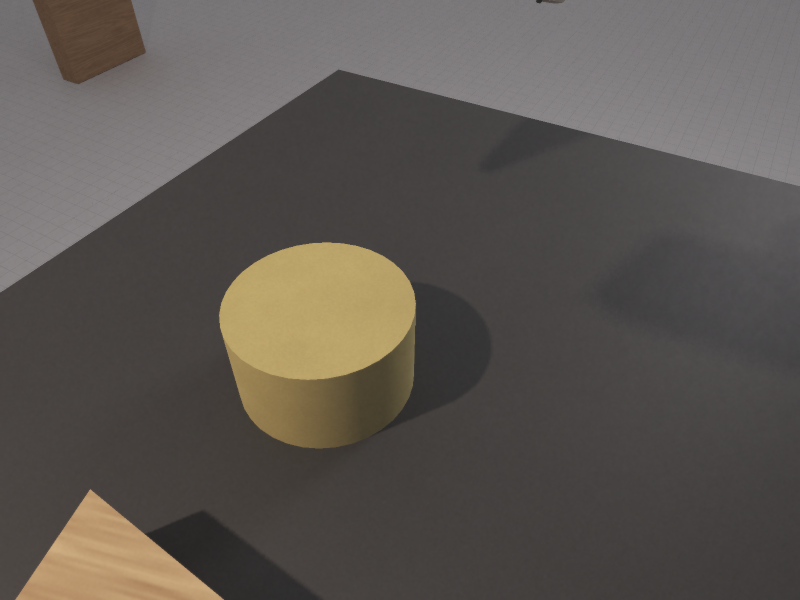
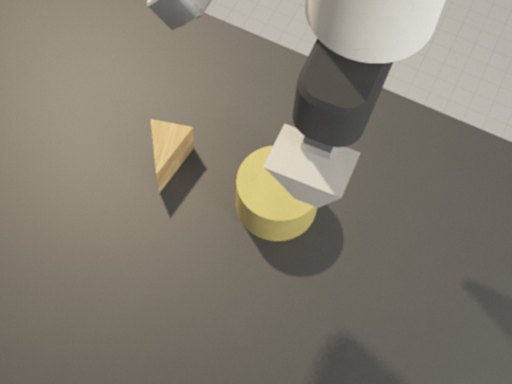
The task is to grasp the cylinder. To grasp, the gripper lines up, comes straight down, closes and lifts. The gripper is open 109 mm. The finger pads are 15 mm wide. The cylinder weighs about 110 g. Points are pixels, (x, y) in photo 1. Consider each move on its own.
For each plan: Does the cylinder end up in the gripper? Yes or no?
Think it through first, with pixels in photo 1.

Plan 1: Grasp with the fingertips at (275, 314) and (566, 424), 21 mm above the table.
Way in: a finger hits the cylinder at (257, 296).
Answer: No

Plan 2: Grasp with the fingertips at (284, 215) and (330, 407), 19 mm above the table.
Way in: a finger hits the cylinder at (349, 367).
Answer: No

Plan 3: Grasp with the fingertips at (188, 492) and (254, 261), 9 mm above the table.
Way in: clear.
The fingers overlap it by 28 mm from their tips.
They meet a corner or a slope.
That's too steep for friction to hold.
Answer: No

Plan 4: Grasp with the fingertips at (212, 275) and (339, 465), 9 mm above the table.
Way in: clear.
The fingers overlap it by 29 mm from their tips.
Width at the pads: 61 mm
Once gripped, the pads press on it about 10° from head-on.
Weight: about 110 g
Center of mass: (323, 340), 18 mm horizontally from the middle of where it's gripped
The pads can hold that.
Answer: Yes

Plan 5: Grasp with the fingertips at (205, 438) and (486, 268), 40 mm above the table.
Way in: clear.
Between the pads: nothing. They close 3 mm short of it.
Answer: No

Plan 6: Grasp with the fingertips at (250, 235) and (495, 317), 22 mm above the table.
Way in: clear.
The fingers overlap it by 15 mm from their tips.
They meet a corner or a slope.
That's too steep for friction to hold.
Answer: No
